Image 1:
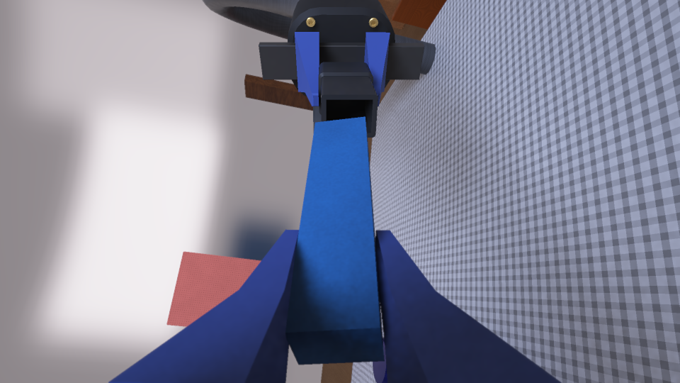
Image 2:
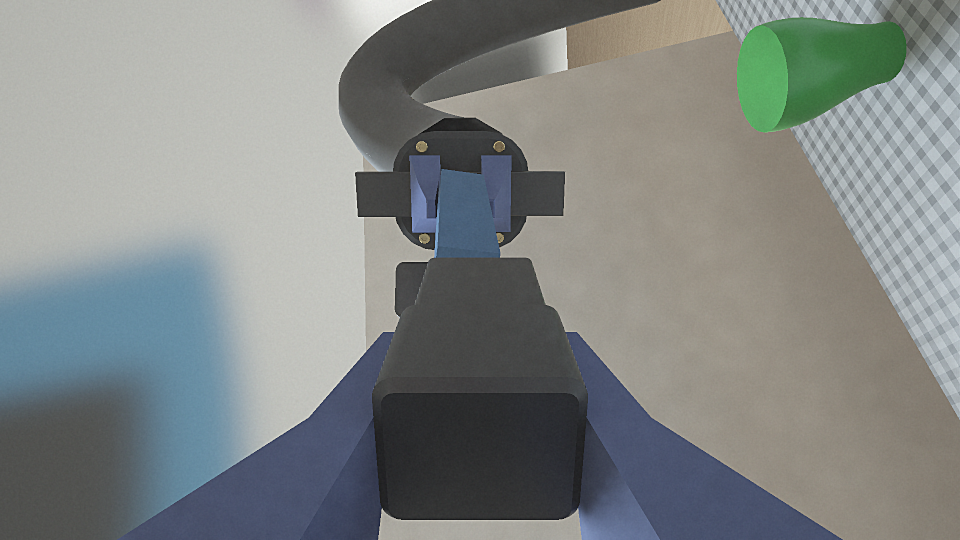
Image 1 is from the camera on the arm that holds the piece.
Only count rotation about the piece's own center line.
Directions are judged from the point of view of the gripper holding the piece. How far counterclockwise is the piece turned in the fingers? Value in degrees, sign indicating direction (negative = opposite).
8.4
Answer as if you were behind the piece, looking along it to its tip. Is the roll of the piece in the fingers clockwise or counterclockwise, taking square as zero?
counterclockwise
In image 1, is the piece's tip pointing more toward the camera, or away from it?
away
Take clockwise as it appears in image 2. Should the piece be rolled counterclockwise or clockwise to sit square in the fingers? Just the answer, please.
counterclockwise
